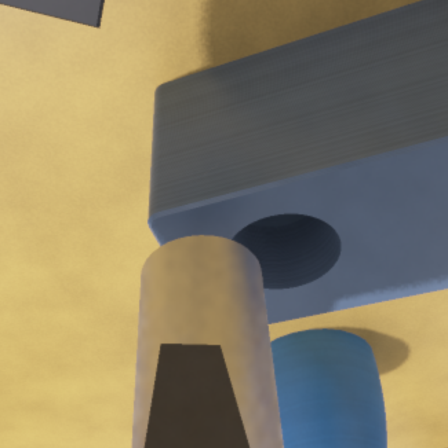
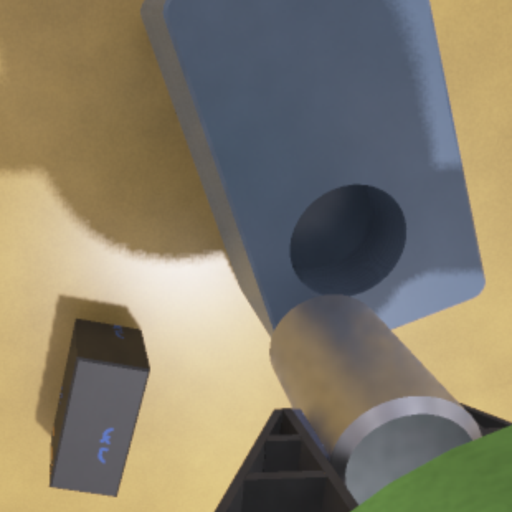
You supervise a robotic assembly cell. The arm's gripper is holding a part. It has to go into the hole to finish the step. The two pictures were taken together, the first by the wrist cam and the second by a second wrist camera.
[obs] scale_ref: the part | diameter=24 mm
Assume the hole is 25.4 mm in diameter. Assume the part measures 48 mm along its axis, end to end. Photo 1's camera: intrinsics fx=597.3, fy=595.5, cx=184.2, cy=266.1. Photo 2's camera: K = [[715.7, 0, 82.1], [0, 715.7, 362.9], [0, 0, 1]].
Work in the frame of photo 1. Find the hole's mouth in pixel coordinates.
(283, 254)

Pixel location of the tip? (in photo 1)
(200, 270)

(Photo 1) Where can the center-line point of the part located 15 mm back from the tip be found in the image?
(203, 330)

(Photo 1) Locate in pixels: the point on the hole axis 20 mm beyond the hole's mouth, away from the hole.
(294, 328)

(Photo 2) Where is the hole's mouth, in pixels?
(347, 242)

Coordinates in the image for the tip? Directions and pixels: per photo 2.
(323, 343)

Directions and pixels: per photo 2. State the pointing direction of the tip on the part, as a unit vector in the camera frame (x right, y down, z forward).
[0.02, -0.44, 0.90]

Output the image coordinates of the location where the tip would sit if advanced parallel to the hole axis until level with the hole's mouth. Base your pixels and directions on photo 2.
(308, 323)

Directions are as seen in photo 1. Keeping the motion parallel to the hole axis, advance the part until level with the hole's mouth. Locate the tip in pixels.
(199, 231)

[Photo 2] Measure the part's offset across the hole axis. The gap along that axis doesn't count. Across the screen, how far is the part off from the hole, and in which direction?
6.1 mm to the left

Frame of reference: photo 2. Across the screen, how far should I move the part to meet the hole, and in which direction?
6.1 mm to the right

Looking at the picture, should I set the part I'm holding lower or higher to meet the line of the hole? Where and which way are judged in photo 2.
higher

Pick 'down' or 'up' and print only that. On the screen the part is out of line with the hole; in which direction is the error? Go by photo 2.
down

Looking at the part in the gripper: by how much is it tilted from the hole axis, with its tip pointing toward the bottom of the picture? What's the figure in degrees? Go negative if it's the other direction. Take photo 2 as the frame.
0

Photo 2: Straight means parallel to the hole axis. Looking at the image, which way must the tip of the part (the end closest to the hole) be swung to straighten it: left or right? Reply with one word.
left

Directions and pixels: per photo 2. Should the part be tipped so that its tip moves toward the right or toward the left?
Its tip should move toward the left.

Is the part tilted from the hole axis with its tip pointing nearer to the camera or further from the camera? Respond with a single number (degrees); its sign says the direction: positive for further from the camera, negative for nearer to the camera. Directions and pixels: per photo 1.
2
